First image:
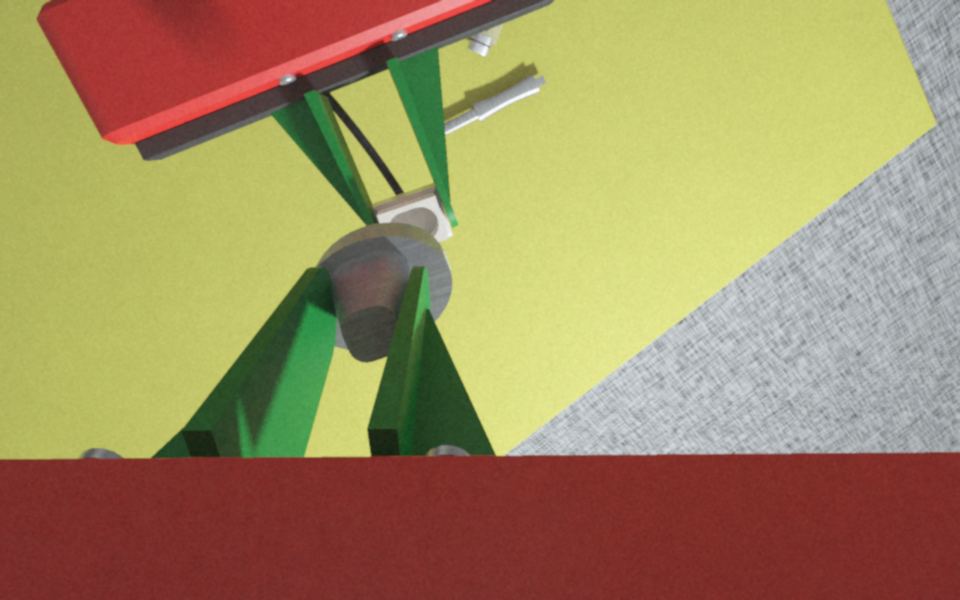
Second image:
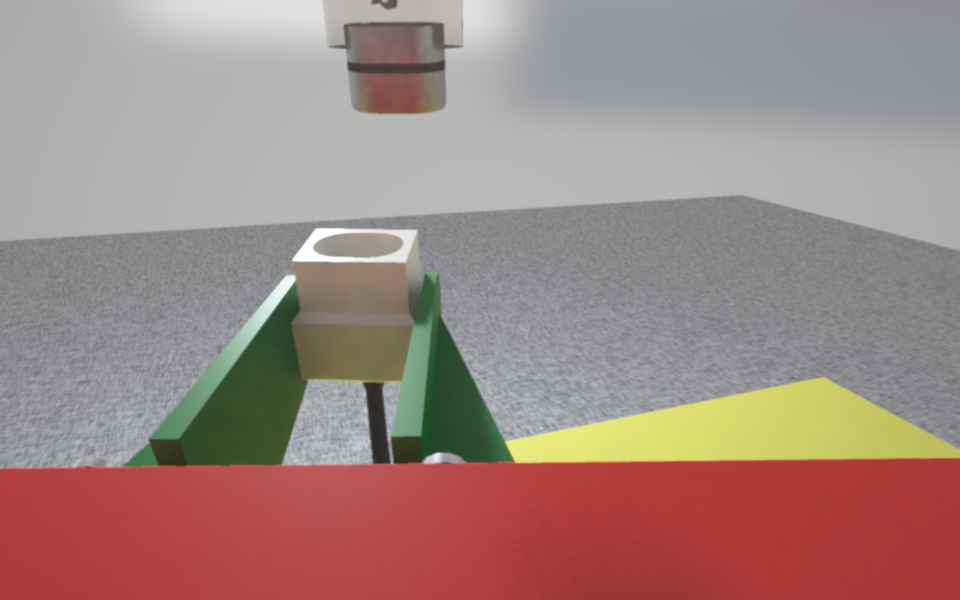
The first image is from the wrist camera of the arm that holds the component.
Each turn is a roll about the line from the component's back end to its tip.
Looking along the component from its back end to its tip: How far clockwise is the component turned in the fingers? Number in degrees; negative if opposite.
-17
